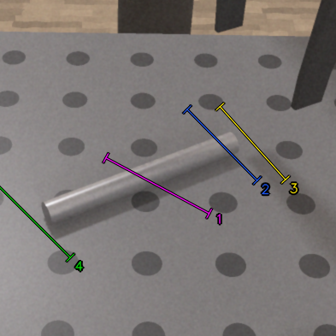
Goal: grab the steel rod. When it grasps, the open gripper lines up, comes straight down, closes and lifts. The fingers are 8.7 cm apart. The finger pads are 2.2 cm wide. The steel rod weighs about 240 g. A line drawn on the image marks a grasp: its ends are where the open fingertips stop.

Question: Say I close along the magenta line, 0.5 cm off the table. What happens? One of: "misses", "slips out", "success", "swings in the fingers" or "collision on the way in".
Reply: success
